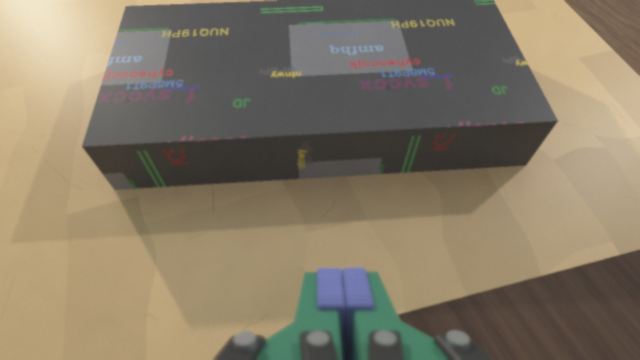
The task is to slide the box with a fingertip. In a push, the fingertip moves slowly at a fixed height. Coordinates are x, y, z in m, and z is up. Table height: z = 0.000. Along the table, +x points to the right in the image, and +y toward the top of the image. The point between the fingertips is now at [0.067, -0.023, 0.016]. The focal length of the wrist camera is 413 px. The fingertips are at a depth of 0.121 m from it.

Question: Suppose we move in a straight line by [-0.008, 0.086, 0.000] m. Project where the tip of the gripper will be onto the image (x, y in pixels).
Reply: [315, 95]

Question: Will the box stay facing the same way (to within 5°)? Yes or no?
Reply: Yes

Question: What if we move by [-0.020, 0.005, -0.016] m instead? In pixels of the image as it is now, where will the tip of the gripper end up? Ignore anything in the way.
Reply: [278, 302]

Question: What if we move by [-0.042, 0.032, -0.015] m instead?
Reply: [223, 229]

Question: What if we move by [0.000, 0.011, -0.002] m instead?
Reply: [339, 270]

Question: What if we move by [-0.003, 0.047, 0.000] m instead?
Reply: [329, 172]

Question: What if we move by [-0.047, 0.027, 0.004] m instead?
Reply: [192, 216]

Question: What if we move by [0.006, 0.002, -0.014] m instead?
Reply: [356, 311]
